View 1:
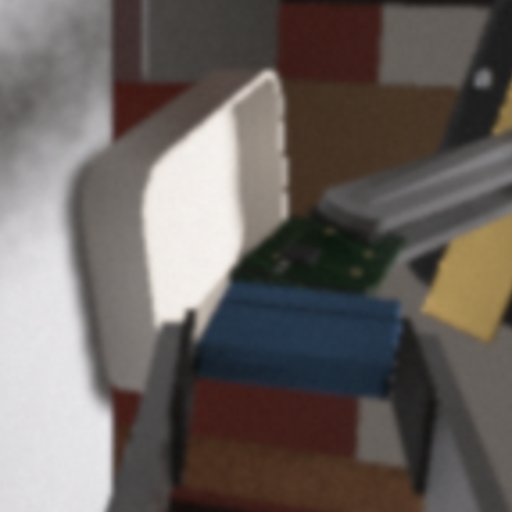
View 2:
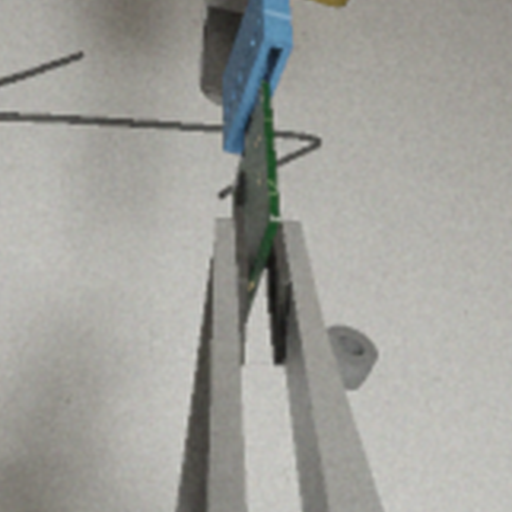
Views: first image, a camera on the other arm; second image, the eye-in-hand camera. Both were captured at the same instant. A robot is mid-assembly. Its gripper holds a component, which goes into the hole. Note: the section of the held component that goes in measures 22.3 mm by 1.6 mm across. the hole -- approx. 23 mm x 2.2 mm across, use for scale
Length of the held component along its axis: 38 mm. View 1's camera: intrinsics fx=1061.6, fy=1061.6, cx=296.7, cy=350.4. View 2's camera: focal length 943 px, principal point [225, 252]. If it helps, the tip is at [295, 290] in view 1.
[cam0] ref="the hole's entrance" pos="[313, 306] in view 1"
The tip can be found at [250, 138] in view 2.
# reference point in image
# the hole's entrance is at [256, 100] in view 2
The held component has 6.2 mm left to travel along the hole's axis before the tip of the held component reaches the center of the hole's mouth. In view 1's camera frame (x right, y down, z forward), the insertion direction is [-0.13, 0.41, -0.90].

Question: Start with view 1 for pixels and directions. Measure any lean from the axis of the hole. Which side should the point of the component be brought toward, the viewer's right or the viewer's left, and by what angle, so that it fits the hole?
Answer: The viewer's right, 7.6°

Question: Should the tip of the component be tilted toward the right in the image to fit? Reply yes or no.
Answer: yes

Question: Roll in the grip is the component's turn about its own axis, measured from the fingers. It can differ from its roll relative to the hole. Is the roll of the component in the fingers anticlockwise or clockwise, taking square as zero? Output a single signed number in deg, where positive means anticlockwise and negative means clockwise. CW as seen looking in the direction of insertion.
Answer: -10.6
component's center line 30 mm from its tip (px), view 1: [338, 240]
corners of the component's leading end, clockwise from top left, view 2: [261, 81], [270, 82], [240, 190], [231, 188]
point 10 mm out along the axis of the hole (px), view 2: [257, 137]
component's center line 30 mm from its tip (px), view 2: [254, 246]
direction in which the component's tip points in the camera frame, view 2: [0.00, -0.63, 0.78]
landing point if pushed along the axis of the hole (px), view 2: [249, 115]
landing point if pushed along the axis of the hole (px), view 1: [289, 305]

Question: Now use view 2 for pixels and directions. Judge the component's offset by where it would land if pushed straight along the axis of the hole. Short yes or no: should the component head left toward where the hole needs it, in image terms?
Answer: No

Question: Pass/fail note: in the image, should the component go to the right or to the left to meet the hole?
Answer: To the right
